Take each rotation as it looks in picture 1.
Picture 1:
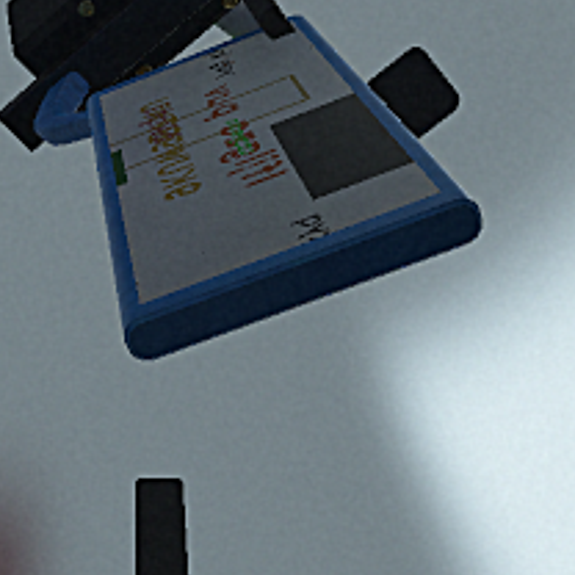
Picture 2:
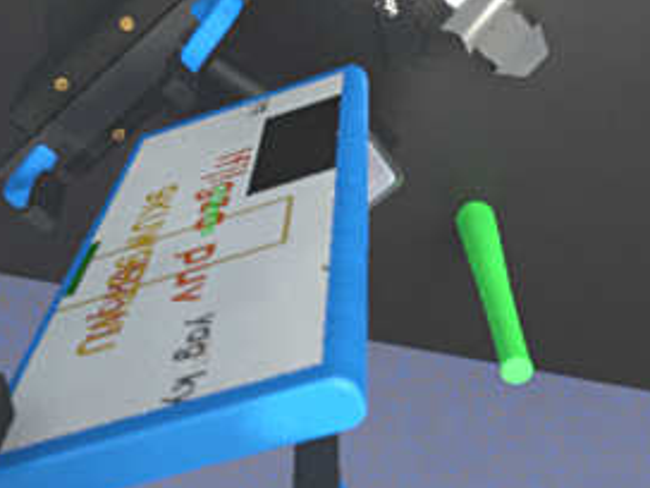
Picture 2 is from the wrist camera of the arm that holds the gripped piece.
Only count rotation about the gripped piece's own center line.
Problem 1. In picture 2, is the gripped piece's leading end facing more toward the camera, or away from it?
away
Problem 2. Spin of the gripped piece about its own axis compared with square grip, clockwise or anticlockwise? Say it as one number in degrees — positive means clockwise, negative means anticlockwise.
+19.9
